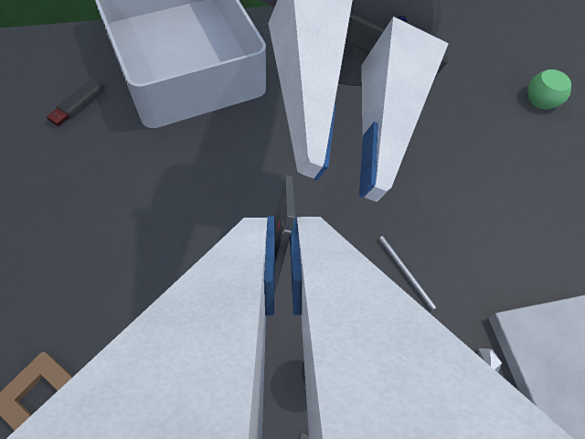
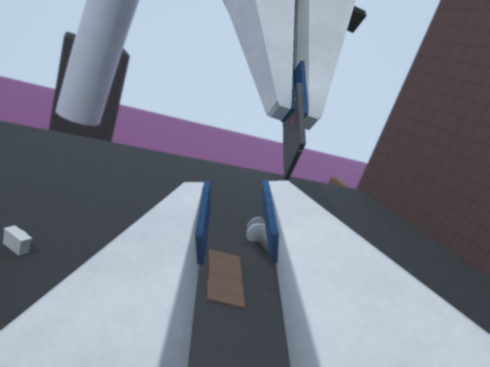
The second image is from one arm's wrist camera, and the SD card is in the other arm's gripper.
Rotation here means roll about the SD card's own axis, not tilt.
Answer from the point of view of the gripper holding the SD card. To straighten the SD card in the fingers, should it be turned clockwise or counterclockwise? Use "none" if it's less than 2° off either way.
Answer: counterclockwise
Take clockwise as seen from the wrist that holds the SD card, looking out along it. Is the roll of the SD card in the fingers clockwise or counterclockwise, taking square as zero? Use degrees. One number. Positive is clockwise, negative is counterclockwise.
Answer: +14
